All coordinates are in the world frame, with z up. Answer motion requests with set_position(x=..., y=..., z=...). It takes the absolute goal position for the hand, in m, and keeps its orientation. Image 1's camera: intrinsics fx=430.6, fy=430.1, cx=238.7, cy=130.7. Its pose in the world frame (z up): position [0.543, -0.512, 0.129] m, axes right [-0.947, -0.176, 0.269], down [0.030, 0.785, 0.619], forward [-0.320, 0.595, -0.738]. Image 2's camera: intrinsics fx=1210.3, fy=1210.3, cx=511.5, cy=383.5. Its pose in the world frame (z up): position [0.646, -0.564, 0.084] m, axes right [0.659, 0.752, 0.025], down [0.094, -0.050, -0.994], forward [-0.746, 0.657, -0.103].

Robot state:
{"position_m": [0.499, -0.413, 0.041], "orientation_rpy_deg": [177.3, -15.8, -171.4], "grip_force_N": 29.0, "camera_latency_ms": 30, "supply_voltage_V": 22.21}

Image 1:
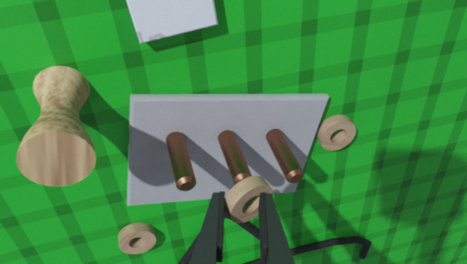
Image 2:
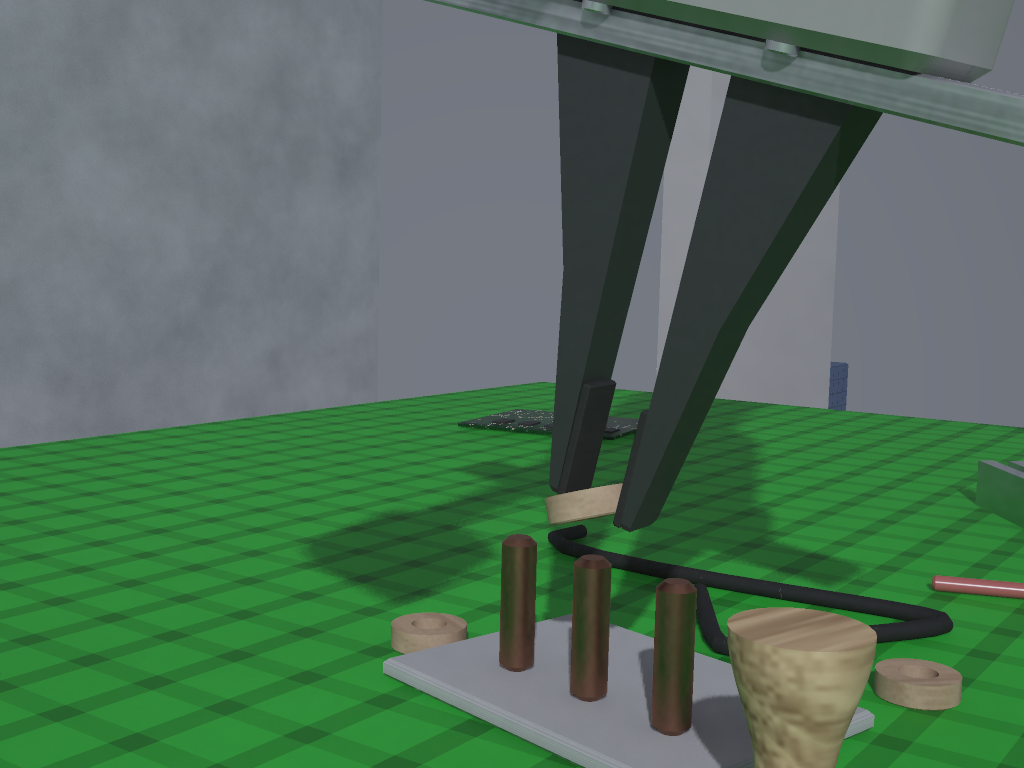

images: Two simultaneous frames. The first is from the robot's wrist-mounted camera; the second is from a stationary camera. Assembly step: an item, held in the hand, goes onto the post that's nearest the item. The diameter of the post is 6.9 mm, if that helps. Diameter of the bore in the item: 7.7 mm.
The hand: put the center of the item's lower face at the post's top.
set_position(x=0.496, y=-0.410, z=0.033)
